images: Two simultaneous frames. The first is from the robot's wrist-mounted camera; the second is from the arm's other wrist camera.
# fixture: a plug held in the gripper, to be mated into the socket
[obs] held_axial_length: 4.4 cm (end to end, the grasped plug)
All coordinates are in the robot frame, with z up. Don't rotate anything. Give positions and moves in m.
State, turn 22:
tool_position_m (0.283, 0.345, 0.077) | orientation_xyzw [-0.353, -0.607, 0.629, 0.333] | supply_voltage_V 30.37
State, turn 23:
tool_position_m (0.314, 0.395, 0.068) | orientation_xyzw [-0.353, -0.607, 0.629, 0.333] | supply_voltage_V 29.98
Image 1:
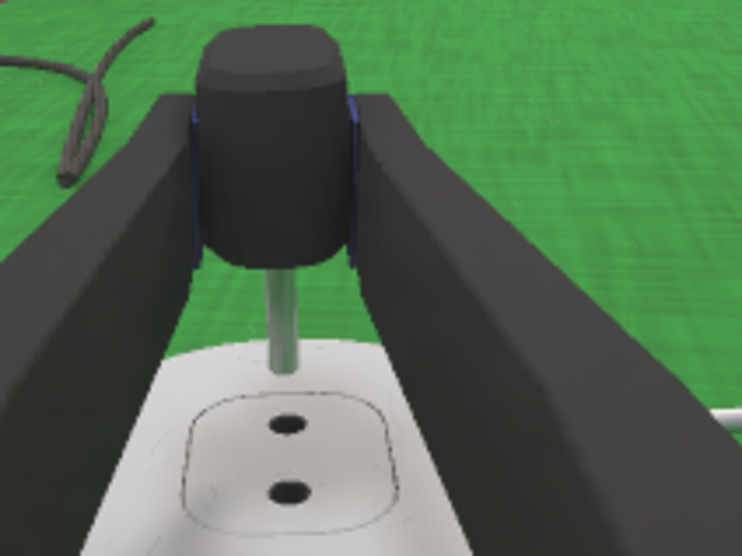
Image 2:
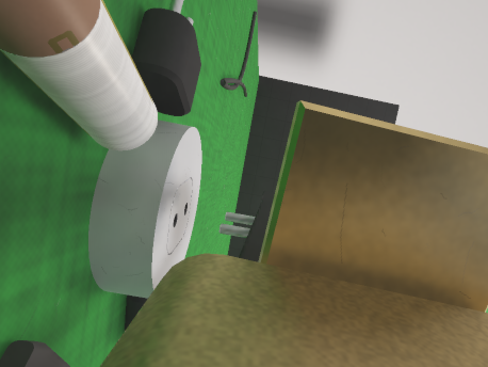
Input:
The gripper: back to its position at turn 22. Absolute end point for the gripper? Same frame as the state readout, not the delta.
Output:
(0.283, 0.345, 0.077)
